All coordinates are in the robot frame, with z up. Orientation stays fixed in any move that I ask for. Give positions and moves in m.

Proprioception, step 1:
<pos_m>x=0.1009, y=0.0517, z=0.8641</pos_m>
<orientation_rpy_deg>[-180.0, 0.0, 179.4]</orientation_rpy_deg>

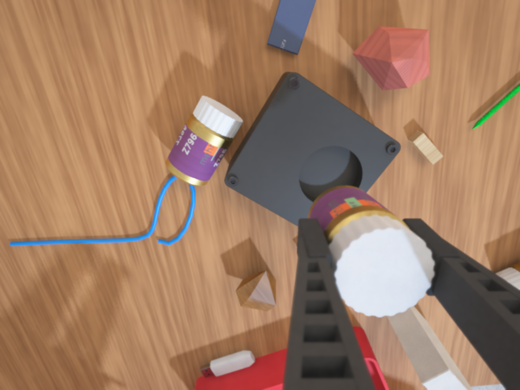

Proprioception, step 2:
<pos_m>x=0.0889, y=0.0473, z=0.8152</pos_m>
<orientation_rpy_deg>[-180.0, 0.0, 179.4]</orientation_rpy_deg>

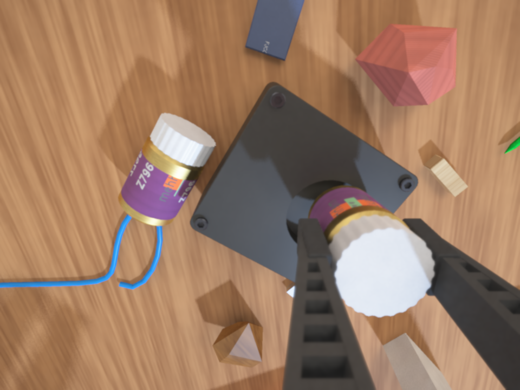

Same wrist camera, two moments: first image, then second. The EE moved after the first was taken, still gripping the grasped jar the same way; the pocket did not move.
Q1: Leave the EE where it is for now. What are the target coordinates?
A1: x=0.0889, y=0.0473, z=0.8152
